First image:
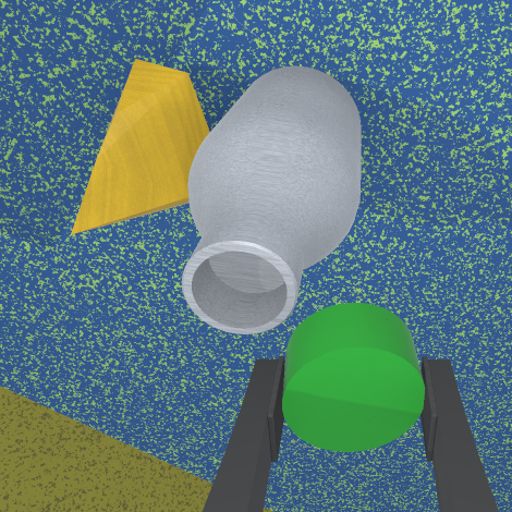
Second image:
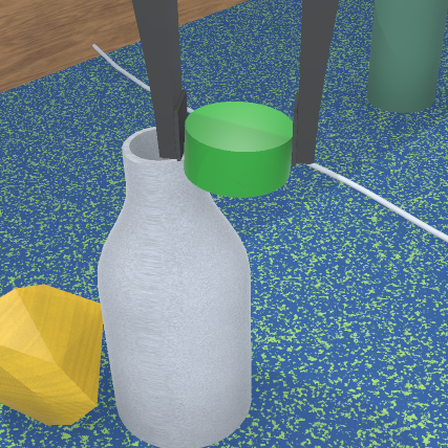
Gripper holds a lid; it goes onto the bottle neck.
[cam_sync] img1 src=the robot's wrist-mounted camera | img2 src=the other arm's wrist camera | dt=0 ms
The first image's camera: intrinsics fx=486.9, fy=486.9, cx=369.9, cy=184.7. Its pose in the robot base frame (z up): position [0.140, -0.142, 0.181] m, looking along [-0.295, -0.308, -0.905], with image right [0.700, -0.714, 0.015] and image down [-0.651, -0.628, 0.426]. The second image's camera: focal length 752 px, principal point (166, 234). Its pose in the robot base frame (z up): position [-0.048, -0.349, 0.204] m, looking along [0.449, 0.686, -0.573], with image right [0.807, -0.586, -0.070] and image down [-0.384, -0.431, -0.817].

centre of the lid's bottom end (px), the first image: (350, 353)
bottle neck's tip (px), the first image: (239, 291)
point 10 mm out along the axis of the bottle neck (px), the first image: (228, 320)
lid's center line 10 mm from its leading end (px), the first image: (353, 385)
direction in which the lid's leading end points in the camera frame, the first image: [-0.10, -0.42, 0.90]
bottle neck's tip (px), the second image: (162, 143)
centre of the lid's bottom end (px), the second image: (236, 169)
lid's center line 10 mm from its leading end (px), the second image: (238, 139)
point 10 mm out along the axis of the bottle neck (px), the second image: (160, 115)
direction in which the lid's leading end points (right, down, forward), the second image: [-0.01, 0.82, 0.58]
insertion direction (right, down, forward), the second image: [0.07, 0.82, 0.57]
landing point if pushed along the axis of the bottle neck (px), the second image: (236, 174)
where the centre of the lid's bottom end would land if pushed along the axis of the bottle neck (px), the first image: (350, 349)
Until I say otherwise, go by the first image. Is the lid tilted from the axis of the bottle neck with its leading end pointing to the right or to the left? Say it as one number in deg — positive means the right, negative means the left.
-5
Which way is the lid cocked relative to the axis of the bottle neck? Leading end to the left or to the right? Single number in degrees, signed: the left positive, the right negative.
+5
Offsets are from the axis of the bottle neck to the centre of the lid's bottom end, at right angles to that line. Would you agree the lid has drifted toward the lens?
No
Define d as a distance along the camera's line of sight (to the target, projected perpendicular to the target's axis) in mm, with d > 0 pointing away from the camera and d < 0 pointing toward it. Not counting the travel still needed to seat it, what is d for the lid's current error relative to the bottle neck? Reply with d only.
12
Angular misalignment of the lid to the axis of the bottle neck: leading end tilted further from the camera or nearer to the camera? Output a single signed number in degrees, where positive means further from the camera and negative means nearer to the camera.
+1
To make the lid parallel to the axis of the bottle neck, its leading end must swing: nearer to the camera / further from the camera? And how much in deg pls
1° nearer
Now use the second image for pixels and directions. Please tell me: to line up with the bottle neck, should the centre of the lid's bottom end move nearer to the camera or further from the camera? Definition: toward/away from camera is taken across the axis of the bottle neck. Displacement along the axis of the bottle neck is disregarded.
further
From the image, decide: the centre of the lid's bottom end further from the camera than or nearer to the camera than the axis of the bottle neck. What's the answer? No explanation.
nearer
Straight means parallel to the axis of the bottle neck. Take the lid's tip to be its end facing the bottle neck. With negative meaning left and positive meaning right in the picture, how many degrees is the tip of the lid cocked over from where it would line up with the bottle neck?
-5°
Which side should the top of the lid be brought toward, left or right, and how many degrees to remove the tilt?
Left, 5°
